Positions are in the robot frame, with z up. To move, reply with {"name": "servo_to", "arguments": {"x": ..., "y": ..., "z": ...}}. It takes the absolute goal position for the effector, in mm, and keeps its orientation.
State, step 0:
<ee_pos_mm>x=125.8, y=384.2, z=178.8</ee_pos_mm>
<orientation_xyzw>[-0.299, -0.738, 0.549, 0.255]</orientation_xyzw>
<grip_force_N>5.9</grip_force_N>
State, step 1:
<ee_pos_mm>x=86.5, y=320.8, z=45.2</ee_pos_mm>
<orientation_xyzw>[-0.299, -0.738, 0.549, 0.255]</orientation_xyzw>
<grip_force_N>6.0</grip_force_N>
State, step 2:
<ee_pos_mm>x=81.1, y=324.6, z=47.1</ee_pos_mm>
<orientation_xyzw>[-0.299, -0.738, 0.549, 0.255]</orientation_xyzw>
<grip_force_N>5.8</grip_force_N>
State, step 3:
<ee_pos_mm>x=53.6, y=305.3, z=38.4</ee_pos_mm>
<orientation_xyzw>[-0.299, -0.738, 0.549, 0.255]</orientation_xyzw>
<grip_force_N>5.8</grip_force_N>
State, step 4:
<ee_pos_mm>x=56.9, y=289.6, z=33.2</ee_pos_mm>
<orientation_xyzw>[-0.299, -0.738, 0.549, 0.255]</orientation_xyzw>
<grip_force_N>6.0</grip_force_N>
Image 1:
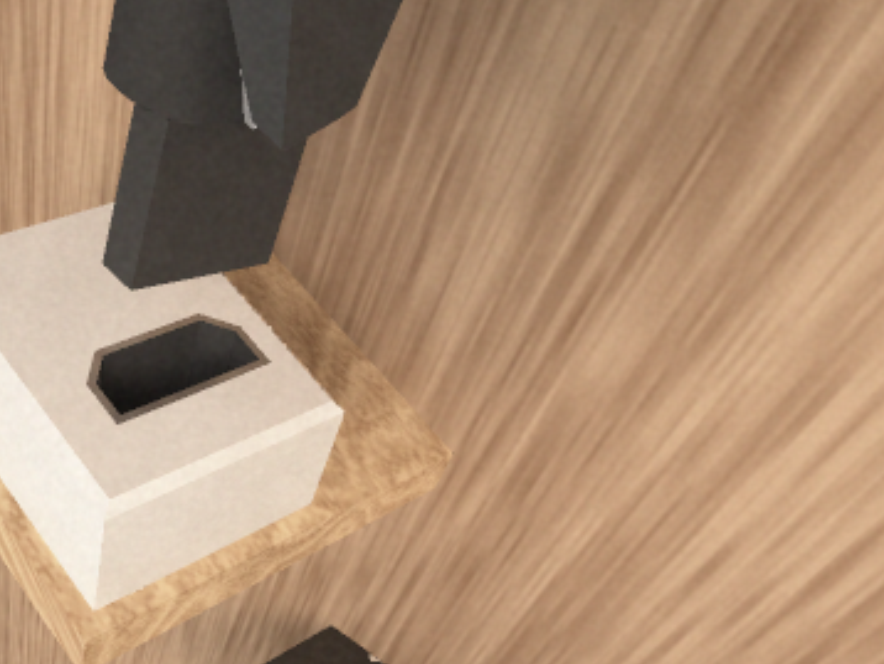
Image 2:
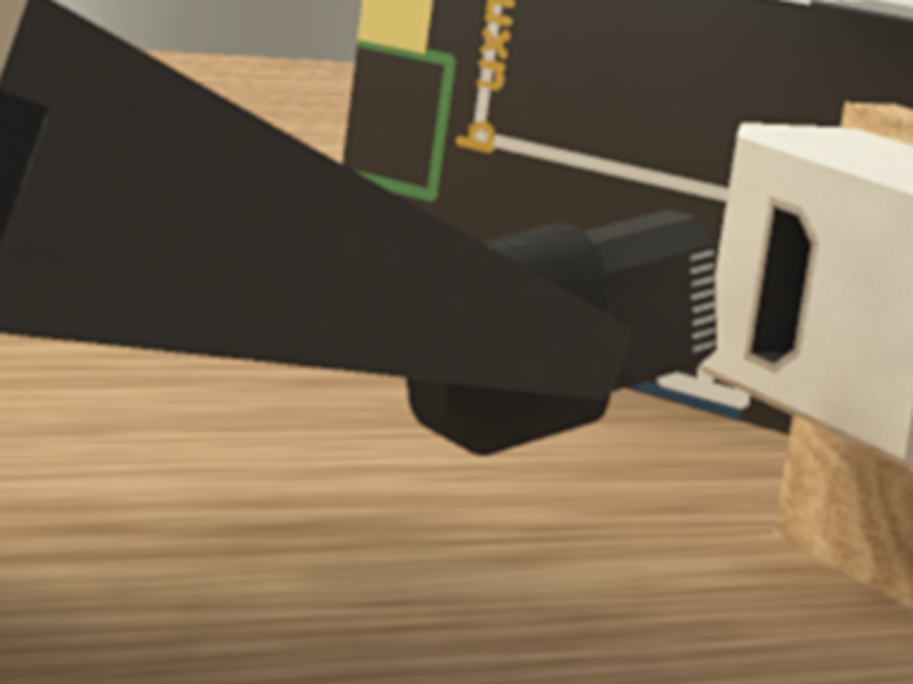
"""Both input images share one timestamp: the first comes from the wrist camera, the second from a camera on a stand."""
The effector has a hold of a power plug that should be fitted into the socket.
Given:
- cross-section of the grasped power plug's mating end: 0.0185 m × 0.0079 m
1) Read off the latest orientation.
[-0.299, -0.738, 0.549, 0.255]

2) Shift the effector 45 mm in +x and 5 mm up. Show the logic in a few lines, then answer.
Now at x=56.9, y=289.6, z=33.2
Move by x=45.0, y=0.0, z=5.0
x: 56.9 + 45.0 = 101.9
y: 289.6 + 0.0 = 289.6
z: 33.2 + 5.0 = 38.2
Answer: {"name": "servo_to", "arguments": {"x": 101.9, "y": 289.6, "z": 38.2}}
